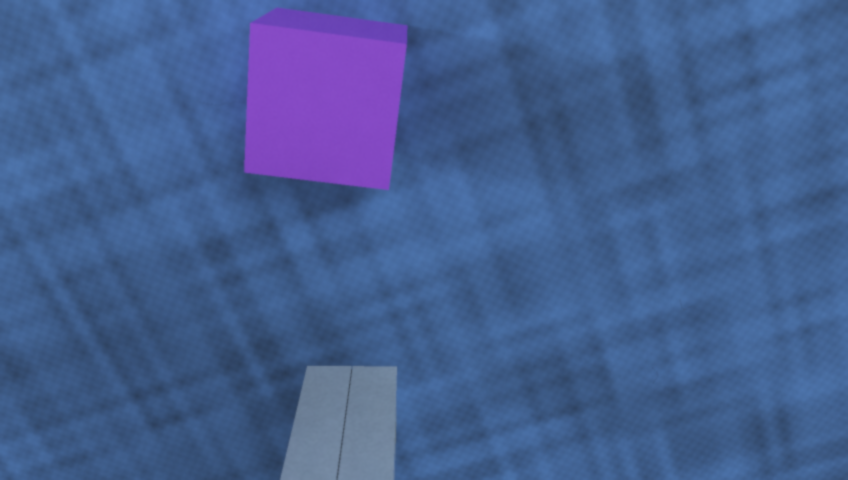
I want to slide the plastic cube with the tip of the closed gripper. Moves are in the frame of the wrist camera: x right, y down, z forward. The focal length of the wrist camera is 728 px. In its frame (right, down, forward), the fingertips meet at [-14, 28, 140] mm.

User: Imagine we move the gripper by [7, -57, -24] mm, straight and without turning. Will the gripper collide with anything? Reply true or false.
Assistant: true

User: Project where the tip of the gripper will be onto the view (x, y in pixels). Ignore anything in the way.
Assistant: [382, 58]

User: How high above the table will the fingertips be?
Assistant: 14 mm
